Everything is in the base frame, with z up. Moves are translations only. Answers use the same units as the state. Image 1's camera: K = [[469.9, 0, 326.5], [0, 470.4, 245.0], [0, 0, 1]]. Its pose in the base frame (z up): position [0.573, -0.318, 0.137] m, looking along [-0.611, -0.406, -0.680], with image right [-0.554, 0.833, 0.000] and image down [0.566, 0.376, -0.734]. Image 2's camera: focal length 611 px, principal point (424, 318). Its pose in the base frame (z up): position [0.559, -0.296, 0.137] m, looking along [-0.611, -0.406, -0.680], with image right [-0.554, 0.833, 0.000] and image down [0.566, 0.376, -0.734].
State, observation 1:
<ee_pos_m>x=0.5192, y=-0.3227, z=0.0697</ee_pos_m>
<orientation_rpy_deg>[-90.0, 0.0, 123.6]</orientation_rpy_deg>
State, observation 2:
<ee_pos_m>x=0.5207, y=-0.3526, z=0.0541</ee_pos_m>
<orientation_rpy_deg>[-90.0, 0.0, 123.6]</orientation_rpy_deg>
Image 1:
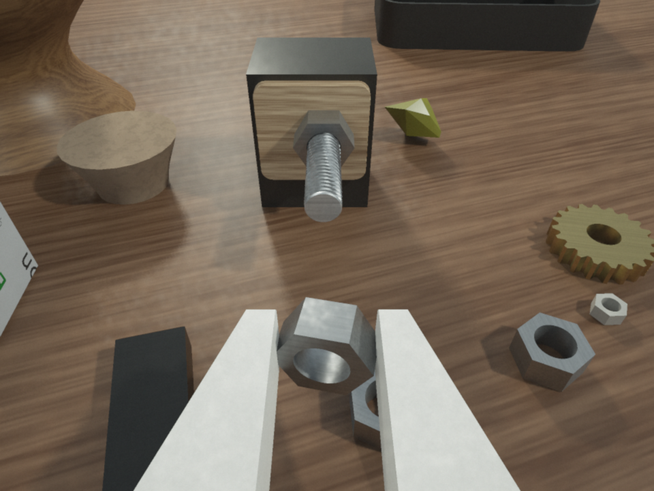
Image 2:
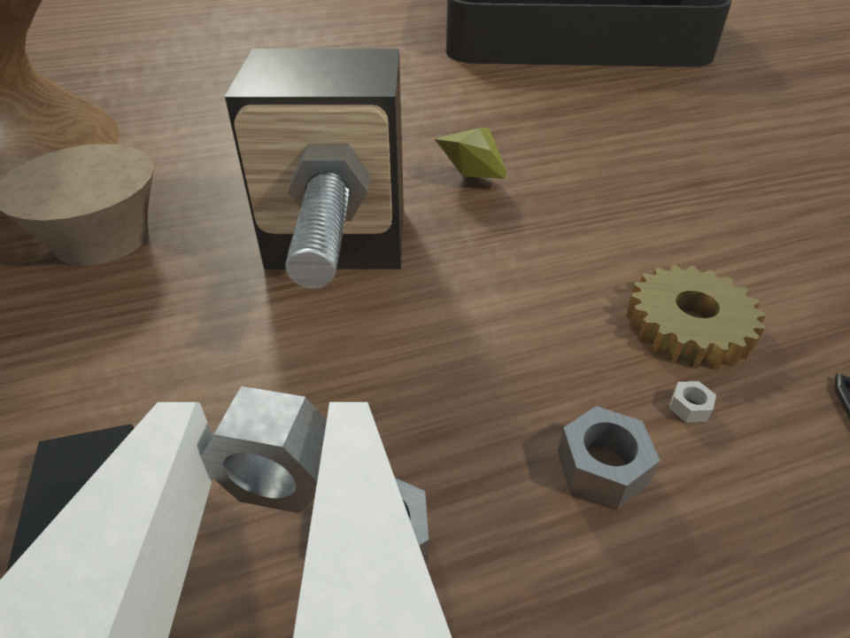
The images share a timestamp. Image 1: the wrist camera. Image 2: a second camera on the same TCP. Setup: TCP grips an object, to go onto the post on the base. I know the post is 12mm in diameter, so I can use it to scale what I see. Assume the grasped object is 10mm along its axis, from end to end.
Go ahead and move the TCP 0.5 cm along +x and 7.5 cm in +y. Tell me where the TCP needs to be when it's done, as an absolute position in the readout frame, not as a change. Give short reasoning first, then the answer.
Now at x=0.5207, y=-0.3526, z=0.0541
Move by x=0.0050, y=0.0750, z=0.0000
x: 0.5207 + 0.0050 = 0.5257
y: -0.3526 + 0.0750 = -0.2776
z: 0.0541 + 0.0000 = 0.0541
Final answer: x=0.5257, y=-0.2776, z=0.0541

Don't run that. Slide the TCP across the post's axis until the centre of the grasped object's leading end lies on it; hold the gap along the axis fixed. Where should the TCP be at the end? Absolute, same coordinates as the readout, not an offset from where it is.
x=0.5219, y=-0.3543, z=0.0513

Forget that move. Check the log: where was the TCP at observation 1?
x=0.5192, y=-0.3227, z=0.0697
